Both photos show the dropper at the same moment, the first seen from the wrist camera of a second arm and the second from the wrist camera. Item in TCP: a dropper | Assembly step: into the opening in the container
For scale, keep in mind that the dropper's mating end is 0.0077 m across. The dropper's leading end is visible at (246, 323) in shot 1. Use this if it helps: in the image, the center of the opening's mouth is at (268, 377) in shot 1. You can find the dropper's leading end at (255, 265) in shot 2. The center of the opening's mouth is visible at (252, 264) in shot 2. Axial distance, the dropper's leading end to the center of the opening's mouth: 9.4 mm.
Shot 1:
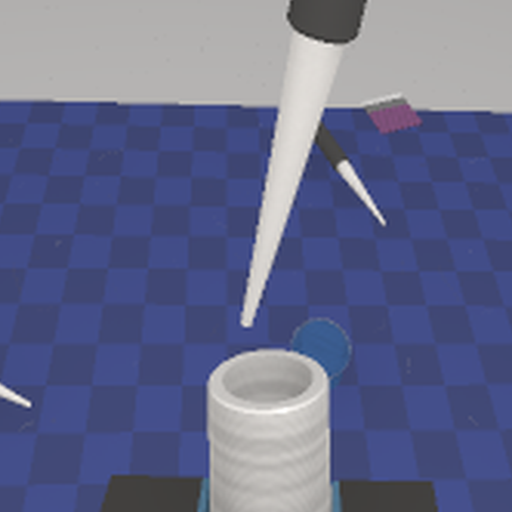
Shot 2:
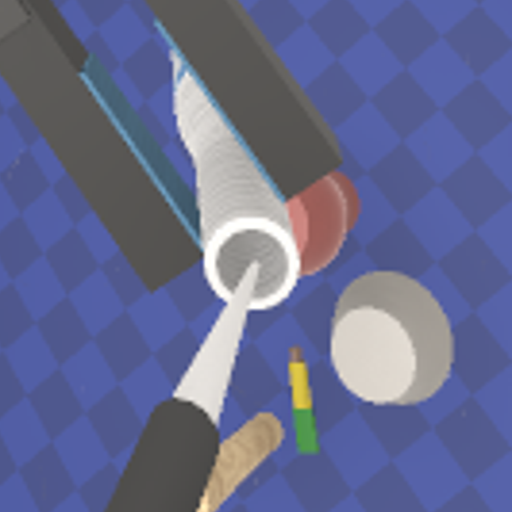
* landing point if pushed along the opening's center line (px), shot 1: (247, 393)
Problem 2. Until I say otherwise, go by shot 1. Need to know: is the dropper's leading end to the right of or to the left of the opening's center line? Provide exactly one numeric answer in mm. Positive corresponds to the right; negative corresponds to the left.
-3
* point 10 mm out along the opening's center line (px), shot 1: (266, 306)
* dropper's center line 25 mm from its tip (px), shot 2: (220, 349)
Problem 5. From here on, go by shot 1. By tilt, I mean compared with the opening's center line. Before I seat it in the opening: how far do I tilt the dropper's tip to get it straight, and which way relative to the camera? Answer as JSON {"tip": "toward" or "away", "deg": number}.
{"tip": "toward", "deg": 10.7}
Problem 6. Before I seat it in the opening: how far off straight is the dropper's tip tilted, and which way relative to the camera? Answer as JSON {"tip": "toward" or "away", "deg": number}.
{"tip": "away", "deg": 10.7}
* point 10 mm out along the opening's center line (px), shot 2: (257, 294)
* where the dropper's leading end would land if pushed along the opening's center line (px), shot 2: (250, 238)
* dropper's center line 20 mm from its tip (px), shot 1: (279, 192)
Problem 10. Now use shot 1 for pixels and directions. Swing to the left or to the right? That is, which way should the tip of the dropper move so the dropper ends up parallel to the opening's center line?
right
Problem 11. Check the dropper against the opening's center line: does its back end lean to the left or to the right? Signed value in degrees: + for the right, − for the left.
14.8
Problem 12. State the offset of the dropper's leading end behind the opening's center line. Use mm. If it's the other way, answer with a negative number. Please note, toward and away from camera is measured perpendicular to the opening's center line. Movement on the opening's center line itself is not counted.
-4
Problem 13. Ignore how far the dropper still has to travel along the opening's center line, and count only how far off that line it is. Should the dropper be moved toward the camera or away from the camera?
away from the camera
